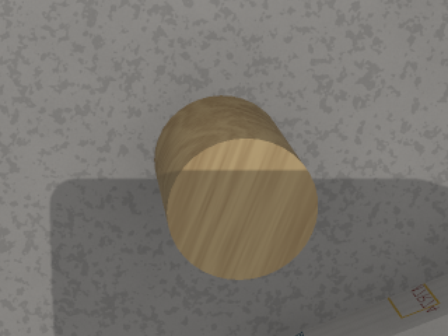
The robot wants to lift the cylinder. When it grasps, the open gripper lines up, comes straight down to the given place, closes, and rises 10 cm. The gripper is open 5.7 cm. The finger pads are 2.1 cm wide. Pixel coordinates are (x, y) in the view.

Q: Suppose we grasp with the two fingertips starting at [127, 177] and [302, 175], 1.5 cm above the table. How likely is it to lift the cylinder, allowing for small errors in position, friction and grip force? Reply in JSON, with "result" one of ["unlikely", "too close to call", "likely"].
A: {"result": "likely"}
